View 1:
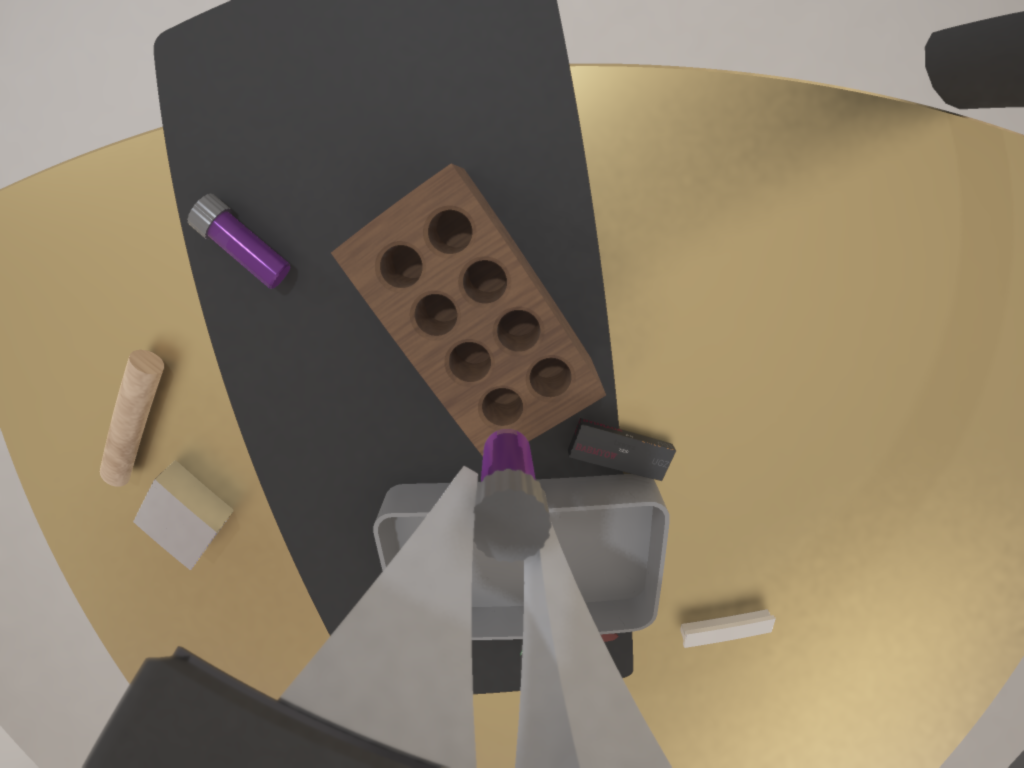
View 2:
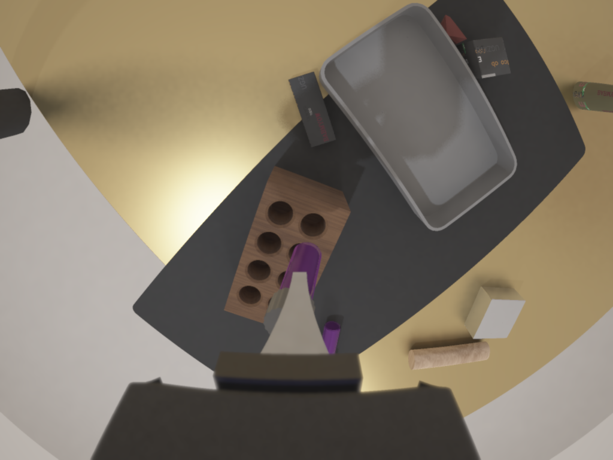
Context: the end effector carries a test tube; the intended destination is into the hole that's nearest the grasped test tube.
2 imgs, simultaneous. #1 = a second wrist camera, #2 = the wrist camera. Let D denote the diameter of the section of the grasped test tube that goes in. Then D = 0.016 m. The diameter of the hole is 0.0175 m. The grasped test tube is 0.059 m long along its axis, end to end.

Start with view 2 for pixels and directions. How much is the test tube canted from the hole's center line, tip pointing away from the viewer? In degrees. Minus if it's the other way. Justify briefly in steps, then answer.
Tip at (307, 253)
10 mm back along its center line: (304, 263)
If it were straight, that would be at (307, 262)
The difference has a component of 1.0 px away from the viewer
At about 1.65 px/mm, that's 1.0 / 1.65 = 0.6 mm
Its tail end leans asin(0.6 / 10) = 3° that way, so its tip points toward the viewer
=> -3
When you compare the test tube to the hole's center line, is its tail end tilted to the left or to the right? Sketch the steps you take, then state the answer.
Tip at (307, 253)
10 mm back along its center line: (304, 263)
If it were straight, that would be at (307, 262)
The difference has a component of 2.9 px to the left
At about 1.87 px/mm, that's 2.9 / 1.87 = 1.6 mm
Its tail end leans asin(1.6 / 10) = 9° that way, so its tip points to the right
=> Left
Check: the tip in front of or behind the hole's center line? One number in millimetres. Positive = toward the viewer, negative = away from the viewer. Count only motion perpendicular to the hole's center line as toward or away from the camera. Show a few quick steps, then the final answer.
View 2: tip at (307, 253), hole at (313, 225)
View 1: tip at (506, 450), hole at (502, 408)
Let g be the gap along the axis, d the offset away from view 2's camera, and s the offset to the right in view 2
s ≈ -4.1 mm
In view 2 it looks 15.4 mm out along the axis: 0.37 g + 0.93 d + 0.02 s = 15.4
In view 1 it looks 14.1 mm out along the axis: 0.4 g - 0.44 d + 0.8 s = 14.1
Solving: g = 43.0 mm, d = -0.4 mm
=> 0.4
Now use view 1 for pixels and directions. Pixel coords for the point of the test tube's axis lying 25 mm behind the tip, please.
(508, 476)
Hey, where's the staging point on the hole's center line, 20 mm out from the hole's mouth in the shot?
(501, 429)
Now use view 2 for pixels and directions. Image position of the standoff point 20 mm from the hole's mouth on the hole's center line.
(313, 237)
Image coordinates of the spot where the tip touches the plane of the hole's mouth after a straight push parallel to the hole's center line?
(307, 225)
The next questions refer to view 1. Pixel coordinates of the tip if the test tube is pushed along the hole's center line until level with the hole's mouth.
(508, 401)
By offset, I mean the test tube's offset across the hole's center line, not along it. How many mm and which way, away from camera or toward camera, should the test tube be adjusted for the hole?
3.3 mm away from the camera.
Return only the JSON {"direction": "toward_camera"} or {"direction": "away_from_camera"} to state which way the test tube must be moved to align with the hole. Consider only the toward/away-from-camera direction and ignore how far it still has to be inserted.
{"direction": "away_from_camera"}
